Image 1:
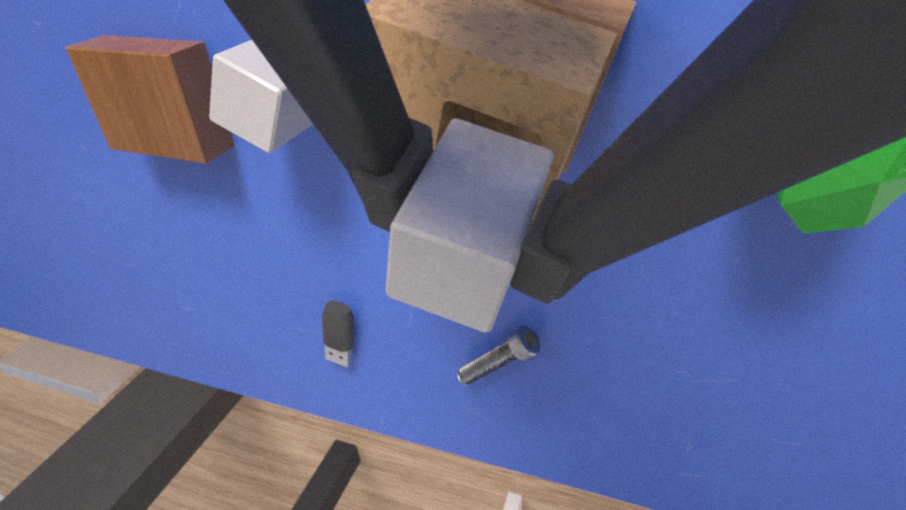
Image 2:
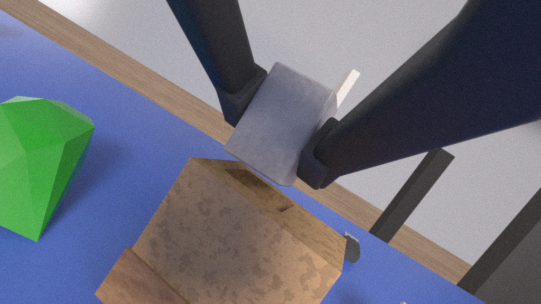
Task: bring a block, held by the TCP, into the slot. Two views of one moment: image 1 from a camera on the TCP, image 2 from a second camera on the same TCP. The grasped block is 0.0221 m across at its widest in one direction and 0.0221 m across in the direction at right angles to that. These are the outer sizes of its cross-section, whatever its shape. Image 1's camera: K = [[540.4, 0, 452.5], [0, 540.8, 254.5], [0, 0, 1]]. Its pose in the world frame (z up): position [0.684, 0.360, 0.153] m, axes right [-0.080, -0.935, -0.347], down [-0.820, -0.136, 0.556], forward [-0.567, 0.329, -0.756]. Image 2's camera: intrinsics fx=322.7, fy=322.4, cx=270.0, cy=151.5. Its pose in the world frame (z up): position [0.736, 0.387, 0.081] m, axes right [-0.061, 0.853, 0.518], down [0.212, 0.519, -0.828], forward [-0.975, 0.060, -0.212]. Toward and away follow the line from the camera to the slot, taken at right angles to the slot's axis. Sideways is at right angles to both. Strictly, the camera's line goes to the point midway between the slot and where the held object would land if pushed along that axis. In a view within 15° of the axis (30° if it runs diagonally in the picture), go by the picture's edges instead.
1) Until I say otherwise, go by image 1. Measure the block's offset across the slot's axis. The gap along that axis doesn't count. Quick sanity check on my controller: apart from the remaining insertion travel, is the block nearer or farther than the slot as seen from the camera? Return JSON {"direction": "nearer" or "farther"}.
{"direction": "nearer"}

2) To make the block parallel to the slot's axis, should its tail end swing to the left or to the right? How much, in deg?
Left, 5°

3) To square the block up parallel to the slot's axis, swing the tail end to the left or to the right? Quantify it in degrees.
Left, 5°

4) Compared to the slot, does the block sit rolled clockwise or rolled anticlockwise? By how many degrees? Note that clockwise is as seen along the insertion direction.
0°

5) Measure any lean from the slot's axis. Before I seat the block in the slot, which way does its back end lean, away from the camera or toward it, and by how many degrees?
Away from the camera, by 4 degrees.

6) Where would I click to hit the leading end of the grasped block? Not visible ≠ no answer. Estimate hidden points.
(492, 172)

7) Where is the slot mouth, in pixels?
(481, 159)

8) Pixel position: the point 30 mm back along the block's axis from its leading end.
(448, 273)

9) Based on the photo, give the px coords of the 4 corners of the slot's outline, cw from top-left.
(444, 98), (543, 135), (515, 214), (429, 180)

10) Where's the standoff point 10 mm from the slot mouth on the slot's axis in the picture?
(466, 183)

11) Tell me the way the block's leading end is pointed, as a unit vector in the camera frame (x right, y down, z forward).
[0.32, -0.71, 0.62]

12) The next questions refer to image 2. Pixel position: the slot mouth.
(261, 188)

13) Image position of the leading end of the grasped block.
(258, 170)

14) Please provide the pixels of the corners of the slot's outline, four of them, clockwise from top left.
(222, 168), (246, 169), (295, 204), (280, 212)

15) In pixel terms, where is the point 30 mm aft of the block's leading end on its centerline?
(305, 93)

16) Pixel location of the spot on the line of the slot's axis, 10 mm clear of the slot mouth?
(277, 163)

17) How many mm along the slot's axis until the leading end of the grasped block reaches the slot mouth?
4.7 mm

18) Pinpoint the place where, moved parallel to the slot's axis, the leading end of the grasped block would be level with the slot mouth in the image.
(250, 181)

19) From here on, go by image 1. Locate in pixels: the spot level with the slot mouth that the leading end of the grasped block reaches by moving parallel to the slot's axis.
(499, 160)

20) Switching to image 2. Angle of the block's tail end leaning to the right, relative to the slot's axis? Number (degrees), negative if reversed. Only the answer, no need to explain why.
-3

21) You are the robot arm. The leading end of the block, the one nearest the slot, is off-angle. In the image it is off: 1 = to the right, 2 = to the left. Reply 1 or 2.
1
